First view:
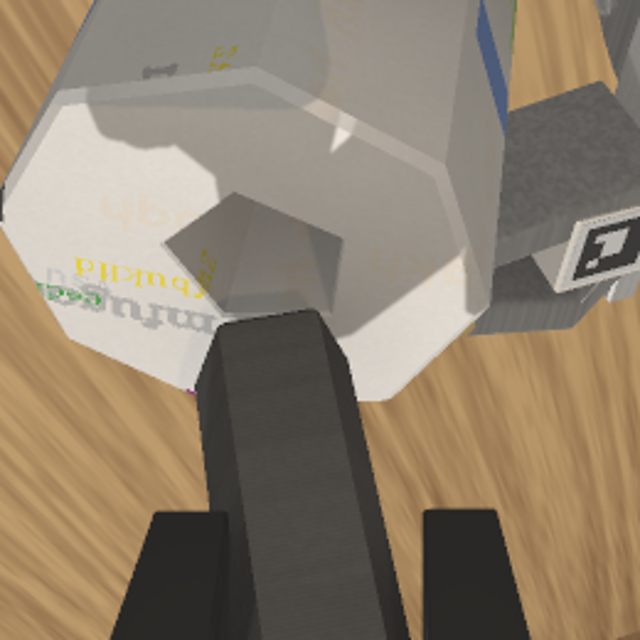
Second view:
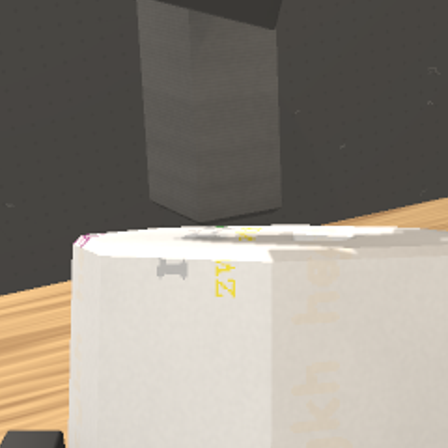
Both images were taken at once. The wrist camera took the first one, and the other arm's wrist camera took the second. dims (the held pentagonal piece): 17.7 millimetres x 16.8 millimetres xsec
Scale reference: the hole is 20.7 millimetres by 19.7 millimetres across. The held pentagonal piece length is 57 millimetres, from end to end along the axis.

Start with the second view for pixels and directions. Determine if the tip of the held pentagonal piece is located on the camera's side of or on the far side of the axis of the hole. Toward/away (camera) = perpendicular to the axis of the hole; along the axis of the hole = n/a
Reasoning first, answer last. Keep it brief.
The second view: tip at [221, 202], hole at [290, 236]
The first view: tip at [269, 350], hole at [258, 263]
Let g be the gap along the axis, d the offset away from the second view's camera, and s the offset to the right in the second view
s ≈ -9.1 mm
In the second view it looks 4.4 mm out along the axis: 1.0 g + 0.06 d = 4.4
In the first view it looks 3.8 mm across the axis (right is positive): -0.99 d - 0.17 s = 3.8
Solving: g = 4.5 mm, d = -2.3 mm
Answer: camera's side
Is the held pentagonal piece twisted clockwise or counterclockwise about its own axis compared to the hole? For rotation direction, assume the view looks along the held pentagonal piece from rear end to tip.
counterclockwise
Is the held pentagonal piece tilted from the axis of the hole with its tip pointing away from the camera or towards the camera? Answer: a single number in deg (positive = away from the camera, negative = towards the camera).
20
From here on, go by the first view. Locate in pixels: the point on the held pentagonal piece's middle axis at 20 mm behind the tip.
[297, 512]
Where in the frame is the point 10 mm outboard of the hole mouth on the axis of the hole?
[238, 334]
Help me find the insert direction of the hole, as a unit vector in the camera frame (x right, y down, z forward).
[0.14, -0.62, 0.77]
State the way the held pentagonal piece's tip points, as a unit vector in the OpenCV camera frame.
[-0.20, -0.66, 0.72]
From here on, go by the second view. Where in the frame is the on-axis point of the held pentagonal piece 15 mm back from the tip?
[216, 93]
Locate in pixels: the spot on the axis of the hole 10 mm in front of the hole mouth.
[290, 161]
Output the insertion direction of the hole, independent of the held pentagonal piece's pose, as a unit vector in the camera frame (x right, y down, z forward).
[0.00, 1.00, -0.09]
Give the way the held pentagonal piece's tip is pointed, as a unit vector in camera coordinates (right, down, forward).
[0.02, 0.97, 0.25]
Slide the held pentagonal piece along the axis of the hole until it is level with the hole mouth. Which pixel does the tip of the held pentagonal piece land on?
[221, 237]
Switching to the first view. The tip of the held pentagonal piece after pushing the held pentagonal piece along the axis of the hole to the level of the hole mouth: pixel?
[277, 318]
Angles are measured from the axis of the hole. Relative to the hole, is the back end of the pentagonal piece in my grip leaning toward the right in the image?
Yes
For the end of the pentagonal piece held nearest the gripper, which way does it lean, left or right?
right
